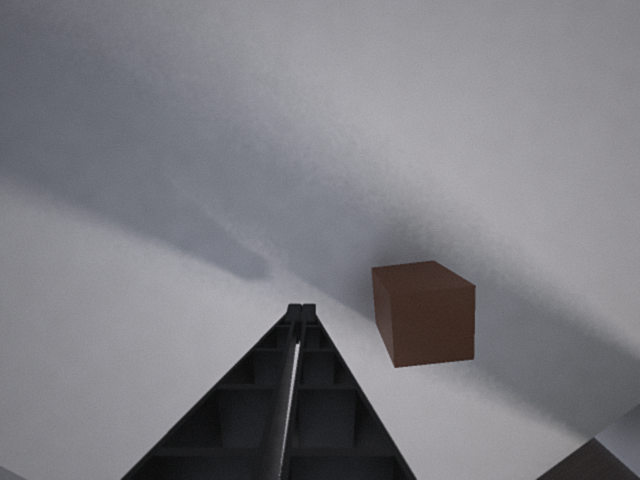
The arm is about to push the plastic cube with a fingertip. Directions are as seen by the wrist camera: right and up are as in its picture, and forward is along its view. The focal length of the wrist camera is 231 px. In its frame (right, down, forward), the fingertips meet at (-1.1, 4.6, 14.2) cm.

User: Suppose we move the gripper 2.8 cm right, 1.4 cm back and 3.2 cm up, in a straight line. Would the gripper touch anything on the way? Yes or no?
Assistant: No

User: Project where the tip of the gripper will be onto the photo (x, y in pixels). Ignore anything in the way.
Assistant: (350, 263)
